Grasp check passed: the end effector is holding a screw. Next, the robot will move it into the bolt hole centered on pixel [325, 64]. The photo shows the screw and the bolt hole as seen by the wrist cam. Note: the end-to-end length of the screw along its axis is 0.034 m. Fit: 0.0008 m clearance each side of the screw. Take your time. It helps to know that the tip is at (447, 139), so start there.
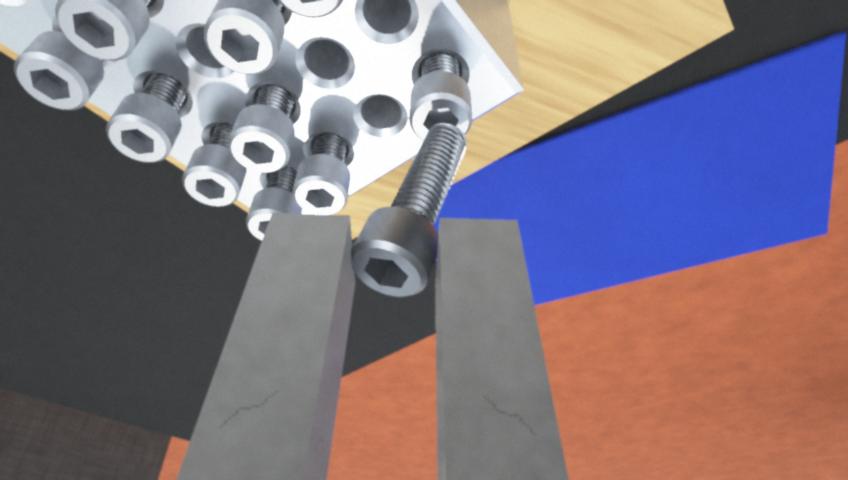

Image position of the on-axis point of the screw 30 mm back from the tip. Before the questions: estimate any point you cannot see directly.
(394, 254)
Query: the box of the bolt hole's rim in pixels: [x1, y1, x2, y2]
[302, 43, 348, 83]
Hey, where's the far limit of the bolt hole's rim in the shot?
(325, 83)
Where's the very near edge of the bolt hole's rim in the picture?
(325, 43)
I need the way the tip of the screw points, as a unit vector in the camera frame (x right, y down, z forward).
[0.30, -0.71, 0.64]
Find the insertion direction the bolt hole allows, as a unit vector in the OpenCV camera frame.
[0.02, -0.77, 0.64]
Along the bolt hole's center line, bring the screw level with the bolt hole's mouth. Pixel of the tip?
(446, 78)
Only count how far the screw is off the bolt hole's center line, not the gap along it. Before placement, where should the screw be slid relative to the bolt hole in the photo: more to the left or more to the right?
It should be slid more to the left.
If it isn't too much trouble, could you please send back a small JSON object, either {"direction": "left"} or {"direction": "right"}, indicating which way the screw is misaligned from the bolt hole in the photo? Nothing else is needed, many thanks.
{"direction": "right"}
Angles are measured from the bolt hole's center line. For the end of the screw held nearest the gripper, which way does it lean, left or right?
left
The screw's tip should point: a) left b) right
a
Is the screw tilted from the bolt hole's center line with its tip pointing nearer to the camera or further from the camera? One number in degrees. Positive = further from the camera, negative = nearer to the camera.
0.0
